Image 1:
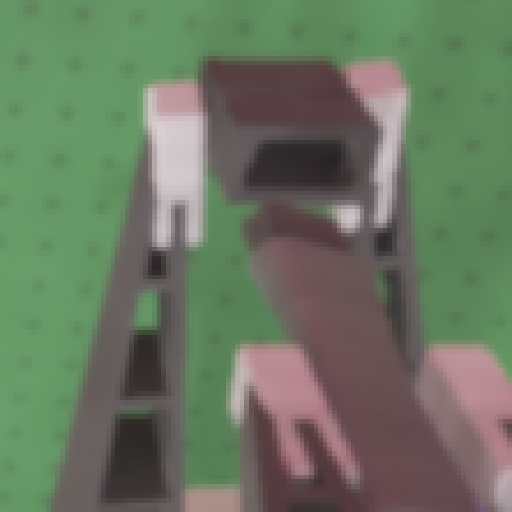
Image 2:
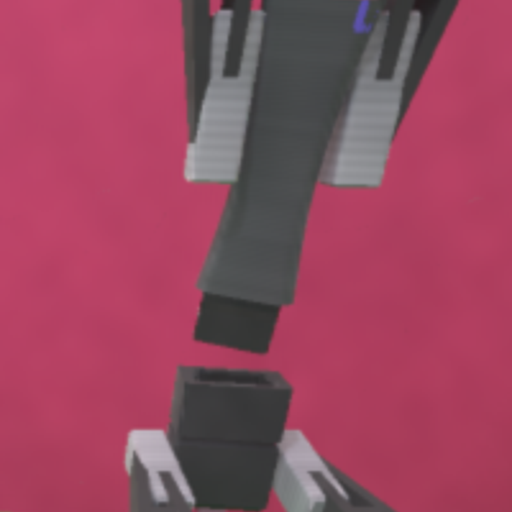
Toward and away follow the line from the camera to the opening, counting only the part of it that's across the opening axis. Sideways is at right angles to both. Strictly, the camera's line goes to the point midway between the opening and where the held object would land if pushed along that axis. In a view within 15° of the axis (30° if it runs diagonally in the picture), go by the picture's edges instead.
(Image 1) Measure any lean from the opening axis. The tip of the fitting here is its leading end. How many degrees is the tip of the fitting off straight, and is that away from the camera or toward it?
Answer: 9°, toward the camera

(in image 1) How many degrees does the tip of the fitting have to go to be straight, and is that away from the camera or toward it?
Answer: 9°, away from the camera

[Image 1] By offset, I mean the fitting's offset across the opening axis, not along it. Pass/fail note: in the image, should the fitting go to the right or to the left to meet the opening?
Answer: To the right

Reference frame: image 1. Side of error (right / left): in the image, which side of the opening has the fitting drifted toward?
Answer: Left

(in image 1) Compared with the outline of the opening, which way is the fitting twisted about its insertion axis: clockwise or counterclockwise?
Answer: It's twisted clockwise.

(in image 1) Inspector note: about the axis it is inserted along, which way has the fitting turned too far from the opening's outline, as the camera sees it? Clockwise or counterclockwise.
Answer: clockwise

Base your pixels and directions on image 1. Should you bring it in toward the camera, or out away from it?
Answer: In toward the camera

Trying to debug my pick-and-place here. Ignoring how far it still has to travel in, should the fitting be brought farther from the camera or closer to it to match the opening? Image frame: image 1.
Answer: Closer
